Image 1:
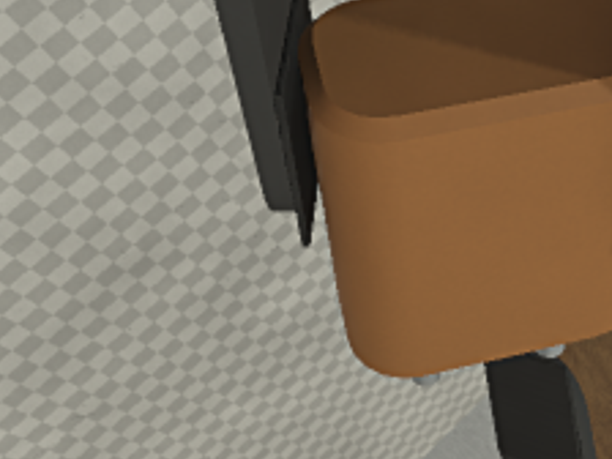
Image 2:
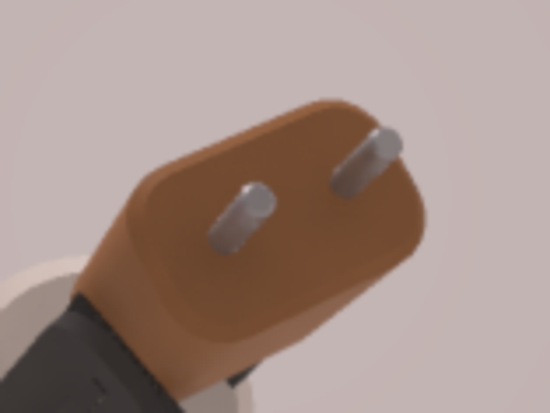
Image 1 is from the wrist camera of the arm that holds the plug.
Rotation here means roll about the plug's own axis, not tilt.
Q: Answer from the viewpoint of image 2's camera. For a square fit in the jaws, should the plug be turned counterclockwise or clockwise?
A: Counterclockwise

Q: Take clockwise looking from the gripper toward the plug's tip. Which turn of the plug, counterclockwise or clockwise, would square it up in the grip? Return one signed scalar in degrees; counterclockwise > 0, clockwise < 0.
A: -14

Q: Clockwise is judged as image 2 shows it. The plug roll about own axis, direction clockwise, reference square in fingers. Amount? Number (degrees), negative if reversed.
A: 14

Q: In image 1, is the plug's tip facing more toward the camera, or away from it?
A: Away
